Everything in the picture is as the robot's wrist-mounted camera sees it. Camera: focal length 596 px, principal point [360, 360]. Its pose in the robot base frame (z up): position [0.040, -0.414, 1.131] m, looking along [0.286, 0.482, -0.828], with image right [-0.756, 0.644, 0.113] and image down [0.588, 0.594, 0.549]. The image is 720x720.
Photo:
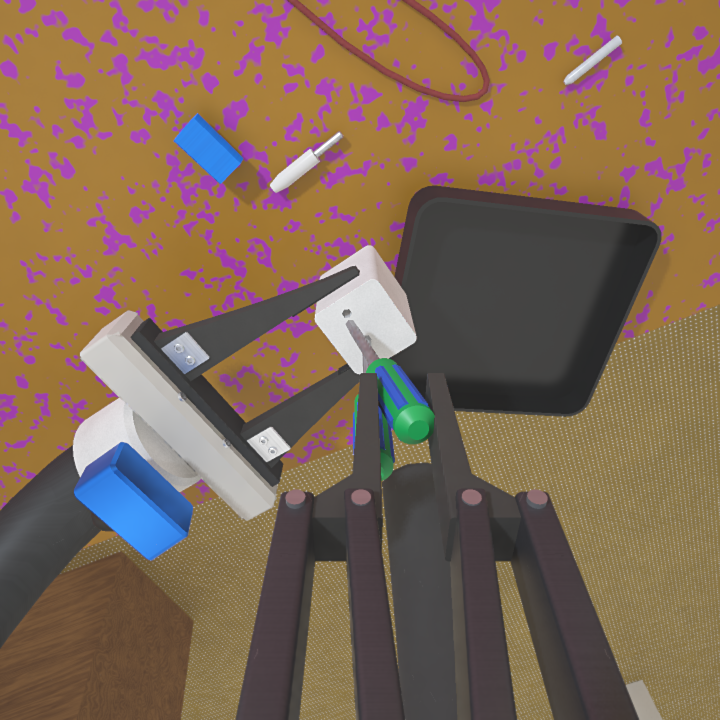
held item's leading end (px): [350, 324]
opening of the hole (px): [347, 313]
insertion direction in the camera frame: [-0.02, -0.46, 0.89]
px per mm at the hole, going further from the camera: 2.1
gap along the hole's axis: 10 mm
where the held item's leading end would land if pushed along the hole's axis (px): [350, 315]
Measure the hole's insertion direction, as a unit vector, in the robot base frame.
[0.00, 0.15, -0.99]
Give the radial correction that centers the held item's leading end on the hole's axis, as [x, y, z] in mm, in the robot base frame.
[0.6, -1.4, -0.2]
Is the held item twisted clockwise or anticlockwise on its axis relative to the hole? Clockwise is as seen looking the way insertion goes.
clockwise
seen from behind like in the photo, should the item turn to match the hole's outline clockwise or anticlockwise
anticlockwise
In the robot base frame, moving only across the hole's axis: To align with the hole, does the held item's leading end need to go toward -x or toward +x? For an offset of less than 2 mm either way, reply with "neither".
neither
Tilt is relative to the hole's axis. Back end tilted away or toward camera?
toward
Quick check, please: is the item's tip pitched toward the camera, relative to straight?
No
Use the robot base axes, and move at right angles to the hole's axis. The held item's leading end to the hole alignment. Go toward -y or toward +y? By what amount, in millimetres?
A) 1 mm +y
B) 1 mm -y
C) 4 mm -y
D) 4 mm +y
B
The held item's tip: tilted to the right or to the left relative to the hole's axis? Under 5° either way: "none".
left
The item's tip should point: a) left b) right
b
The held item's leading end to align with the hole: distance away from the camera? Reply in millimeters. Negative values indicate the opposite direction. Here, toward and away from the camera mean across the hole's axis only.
-1
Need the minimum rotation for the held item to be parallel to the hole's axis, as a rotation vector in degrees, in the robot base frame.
[1, 12, 2]
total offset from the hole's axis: 2 mm
